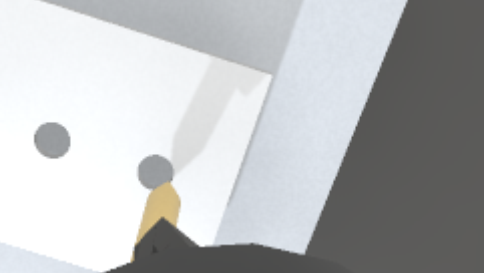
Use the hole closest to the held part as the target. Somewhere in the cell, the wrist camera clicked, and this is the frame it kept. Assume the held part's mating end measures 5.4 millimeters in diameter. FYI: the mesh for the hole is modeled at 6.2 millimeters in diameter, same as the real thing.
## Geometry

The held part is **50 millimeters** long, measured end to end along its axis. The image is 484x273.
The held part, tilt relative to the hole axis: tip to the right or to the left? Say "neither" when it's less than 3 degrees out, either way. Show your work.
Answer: Tip at [168, 183]
10 mm back along its center line: [162, 207]
If it were straight, that would be at [164, 201]
The difference has a component of 0.9 px to the left
At about 6.34 px/mm, that's 0.9 / 6.34 = 0.1 mm
Its back end leans asin(0.1 / 10) = 1° that way, so its tip points to the right
So: neither

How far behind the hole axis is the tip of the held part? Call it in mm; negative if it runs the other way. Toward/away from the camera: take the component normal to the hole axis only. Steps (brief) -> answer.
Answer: Tip at [168, 183], hole at [155, 172]
Gap along the axis ≈ 1.2 mm
Pushed straight in, it lands at [168, 181]
Its miss has a component of 5.7 px away from the viewer
Scale that way ≈ 5.77 px/mm
Offset = 5.7 / 5.77 = 1.0 mm
So: 1.0

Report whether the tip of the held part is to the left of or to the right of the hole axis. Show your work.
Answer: Tip at [168, 183], hole at [155, 172]
Gap along the axis ≈ 1.2 mm
Pushed straight in, it lands at [168, 181]
Its miss has a component of 14.7 px to the right
Scale that way ≈ 5.94 px/mm
Offset = 14.7 / 5.94 = 2.5 mm
So: Right

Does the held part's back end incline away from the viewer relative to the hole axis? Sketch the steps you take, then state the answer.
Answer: If it were straight, the held part would be seen about 17° from end-on
It's seen about 22° from end-on
Its back end leans 22 - 17 = 5° away from the viewer, so its tip points toward the viewer
So: Yes

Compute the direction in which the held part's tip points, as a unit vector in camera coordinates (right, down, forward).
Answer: [0.11, -0.52, 0.85]
